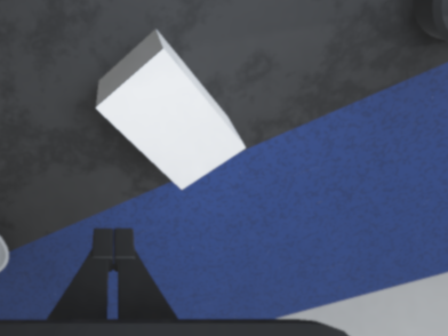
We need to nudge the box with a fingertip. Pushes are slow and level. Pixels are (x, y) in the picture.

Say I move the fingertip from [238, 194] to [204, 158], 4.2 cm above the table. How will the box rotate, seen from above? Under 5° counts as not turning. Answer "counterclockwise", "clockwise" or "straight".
straight
